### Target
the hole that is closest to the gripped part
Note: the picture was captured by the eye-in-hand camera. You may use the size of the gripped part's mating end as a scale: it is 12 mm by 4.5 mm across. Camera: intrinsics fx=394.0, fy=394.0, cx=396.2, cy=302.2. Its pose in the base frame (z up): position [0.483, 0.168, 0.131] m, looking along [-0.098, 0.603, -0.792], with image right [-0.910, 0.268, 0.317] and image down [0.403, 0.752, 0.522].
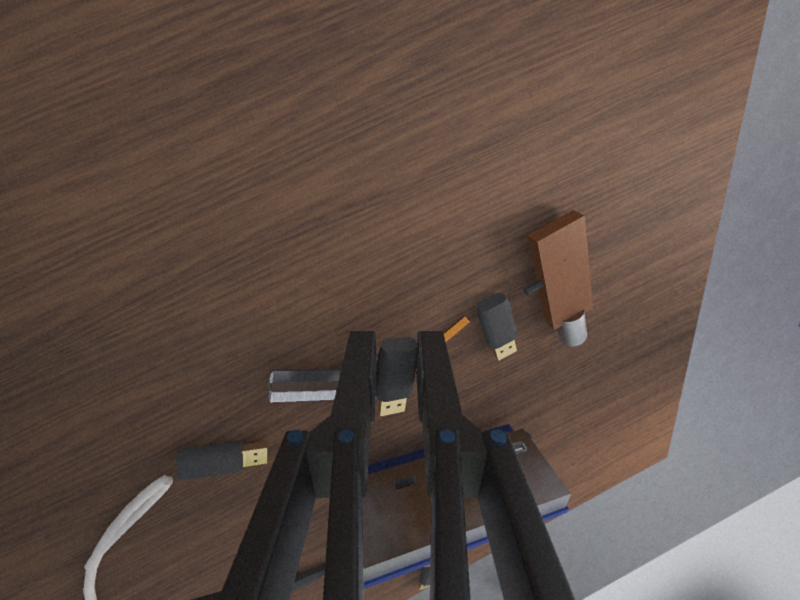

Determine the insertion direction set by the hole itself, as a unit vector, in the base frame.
[0.28, 0.96, 0.00]
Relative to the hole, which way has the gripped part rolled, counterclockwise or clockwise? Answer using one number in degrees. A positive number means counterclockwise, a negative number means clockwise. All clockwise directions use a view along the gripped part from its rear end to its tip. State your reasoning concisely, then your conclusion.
Across its tip, its midline runs from [378, 412] to [403, 407]
Matched to the hole, that would run from [378, 412] to [403, 407]
So it's rolled about 0°
Final answer: 0
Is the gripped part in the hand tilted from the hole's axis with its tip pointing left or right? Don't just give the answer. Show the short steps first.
Tip at [391, 410]
30 mm back along its center line: [397, 363]
If it were straight, that would be at [390, 362]
The difference has a component of 6.5 px right
At about 2.36 px/mm, that's 6.5 / 2.36 = 2.8 mm
Its rear end leans asin(2.8 / 30) = 5° that way, so its tip points left
Final answer: Left
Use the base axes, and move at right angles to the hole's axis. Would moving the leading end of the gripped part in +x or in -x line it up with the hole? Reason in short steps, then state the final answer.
Move right ≈ 7.5 mm, along [-0.91, 0.27, 0.33]
Move away from the camera ≈ 2.4 mm, along [-0.31, 0.09, -0.95]
x: 7.5 × -0.91 + 2.4 × -0.31 = -7.6 mm
Final answer: -x
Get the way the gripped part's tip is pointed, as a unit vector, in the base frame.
[0.36, 0.93, -0.05]
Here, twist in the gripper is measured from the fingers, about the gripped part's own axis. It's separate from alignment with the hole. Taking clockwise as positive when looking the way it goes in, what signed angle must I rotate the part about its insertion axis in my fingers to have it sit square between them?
18°
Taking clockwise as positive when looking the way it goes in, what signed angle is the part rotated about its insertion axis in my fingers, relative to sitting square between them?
-18°
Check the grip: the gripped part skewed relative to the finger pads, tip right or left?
Left
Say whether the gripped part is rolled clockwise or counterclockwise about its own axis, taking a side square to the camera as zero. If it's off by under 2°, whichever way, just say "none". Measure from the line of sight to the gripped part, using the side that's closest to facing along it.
Counterclockwise
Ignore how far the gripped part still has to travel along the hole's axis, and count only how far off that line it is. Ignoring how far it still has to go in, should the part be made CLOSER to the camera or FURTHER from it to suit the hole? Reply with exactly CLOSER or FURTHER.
FURTHER
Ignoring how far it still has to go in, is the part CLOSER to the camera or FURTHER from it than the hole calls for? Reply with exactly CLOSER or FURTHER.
CLOSER
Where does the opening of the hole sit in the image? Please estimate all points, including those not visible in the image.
[405, 482]
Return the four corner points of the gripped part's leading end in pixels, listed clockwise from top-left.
[377, 409], [401, 404], [404, 411], [380, 416]
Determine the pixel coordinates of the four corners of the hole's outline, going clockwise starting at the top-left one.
[393, 482], [414, 475], [417, 483], [396, 489]
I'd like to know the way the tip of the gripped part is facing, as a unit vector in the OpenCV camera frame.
[-0.09, 0.82, 0.57]
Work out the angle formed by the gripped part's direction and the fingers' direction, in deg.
88°
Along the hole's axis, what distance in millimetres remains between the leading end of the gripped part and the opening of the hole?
61.4 mm
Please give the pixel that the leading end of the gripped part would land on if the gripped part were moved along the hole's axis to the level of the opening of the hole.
[392, 486]
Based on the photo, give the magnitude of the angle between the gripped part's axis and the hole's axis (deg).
5°
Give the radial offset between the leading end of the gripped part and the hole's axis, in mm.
7.8 mm
